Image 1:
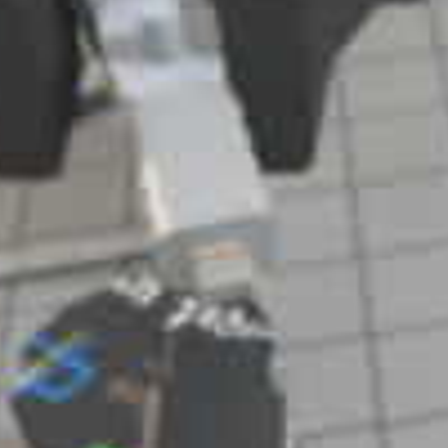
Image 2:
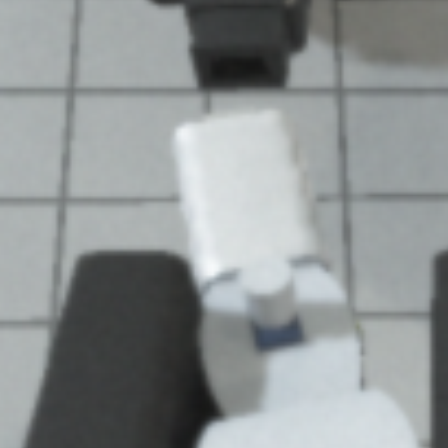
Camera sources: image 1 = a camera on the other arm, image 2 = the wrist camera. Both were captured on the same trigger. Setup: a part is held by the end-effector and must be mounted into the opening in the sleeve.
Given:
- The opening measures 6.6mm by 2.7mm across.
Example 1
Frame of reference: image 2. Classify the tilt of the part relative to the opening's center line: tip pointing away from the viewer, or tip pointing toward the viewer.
Away

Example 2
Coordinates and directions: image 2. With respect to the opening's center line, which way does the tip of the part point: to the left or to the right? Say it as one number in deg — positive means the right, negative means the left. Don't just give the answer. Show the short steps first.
Tip at (230, 119)
30 mm back along its center line: (279, 341)
If it were straight, that would be at (193, 359)
The difference has a component of 81.1 px to the right
At about 11.84 px/mm, that's 81.1 / 11.84 = 6.8 mm
Its tail end leans asin(6.8 / 30) = 13° that way, so its tip points to the left
=> -13
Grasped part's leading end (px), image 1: (227, 291)
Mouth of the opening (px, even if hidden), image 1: (223, 355)
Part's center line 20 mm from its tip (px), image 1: (188, 147)
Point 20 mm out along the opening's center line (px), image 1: (233, 203)
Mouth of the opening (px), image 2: (239, 67)
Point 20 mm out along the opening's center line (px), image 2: (217, 208)
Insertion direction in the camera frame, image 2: [0.00, -0.80, 0.60]
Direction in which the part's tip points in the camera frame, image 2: [-0.24, -0.75, 0.61]
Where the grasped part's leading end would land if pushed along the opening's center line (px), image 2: (238, 67)
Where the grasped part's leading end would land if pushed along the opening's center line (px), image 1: (223, 354)
